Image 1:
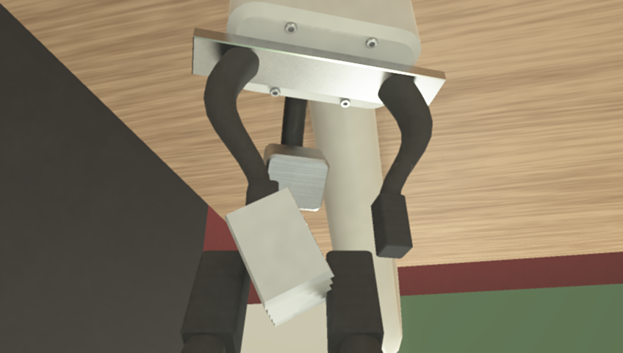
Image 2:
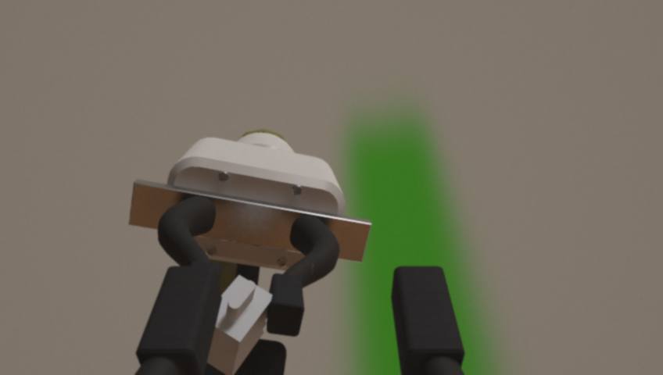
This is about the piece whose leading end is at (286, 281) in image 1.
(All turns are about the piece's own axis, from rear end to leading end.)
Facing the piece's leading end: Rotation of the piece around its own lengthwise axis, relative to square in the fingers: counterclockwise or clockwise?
clockwise
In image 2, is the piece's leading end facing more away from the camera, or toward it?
toward
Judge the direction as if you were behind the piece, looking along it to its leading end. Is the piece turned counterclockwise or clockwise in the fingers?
counterclockwise
